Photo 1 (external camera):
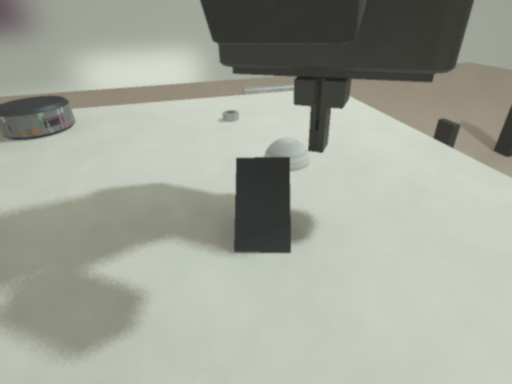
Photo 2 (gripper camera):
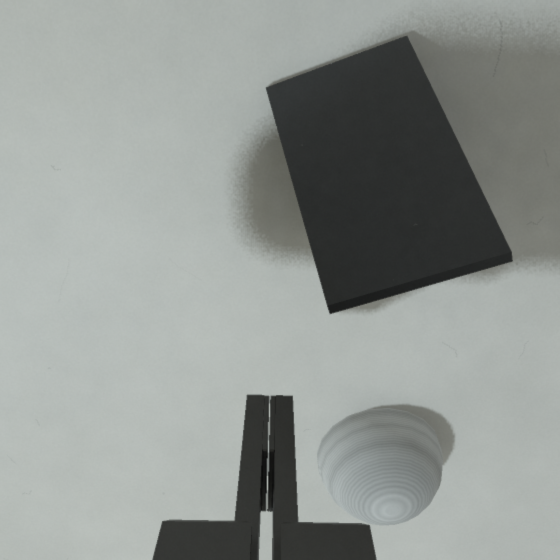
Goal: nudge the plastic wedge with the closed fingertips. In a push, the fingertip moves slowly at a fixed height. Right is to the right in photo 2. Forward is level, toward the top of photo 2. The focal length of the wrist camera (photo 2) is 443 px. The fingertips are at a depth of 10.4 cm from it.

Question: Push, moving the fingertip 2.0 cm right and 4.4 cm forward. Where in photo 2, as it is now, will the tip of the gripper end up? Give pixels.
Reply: [371, 250]

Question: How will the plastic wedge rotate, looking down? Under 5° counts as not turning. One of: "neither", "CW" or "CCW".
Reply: CW

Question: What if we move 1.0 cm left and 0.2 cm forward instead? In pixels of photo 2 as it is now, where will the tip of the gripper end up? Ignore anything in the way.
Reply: [227, 419]

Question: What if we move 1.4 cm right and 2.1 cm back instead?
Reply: [326, 486]

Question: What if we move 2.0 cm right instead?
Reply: [355, 424]

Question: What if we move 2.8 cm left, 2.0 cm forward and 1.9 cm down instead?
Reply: [160, 312]
